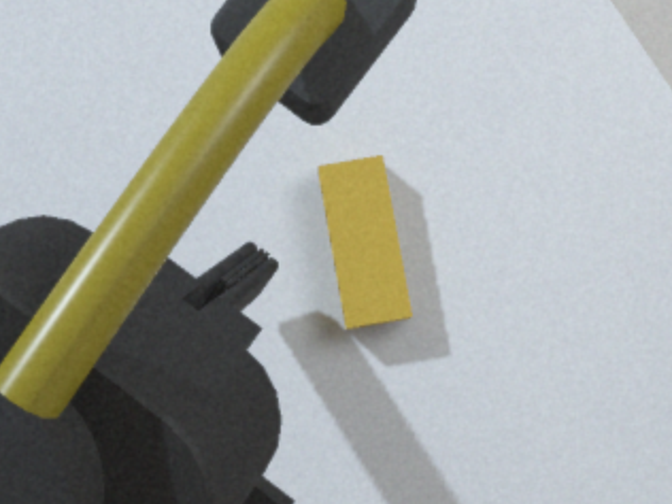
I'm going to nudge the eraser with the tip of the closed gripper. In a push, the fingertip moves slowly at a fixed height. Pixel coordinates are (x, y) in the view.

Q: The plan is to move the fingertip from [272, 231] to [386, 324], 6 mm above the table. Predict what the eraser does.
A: It slides, and turns counterclockwise by about 30° (seen from above).
